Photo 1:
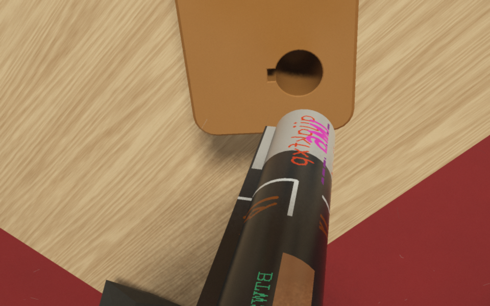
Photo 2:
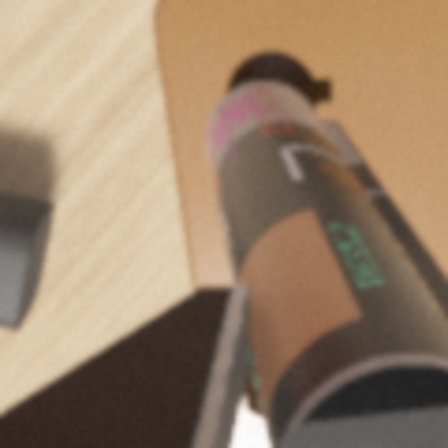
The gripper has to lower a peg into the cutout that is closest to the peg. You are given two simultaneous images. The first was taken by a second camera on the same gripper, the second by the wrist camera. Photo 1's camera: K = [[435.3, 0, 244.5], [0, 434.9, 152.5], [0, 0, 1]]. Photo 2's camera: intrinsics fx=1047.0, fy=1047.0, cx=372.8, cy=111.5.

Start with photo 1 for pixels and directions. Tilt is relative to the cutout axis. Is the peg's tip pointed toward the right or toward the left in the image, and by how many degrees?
Toward the right, 8°
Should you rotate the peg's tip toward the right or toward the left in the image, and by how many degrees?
Toward the left, 8°
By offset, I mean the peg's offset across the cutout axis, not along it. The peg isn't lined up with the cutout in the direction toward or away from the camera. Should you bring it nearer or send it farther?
Nearer
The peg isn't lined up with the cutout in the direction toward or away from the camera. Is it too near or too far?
Too far
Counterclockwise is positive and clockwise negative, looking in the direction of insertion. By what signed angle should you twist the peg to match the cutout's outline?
+5°
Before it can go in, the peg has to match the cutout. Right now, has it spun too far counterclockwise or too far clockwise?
clockwise
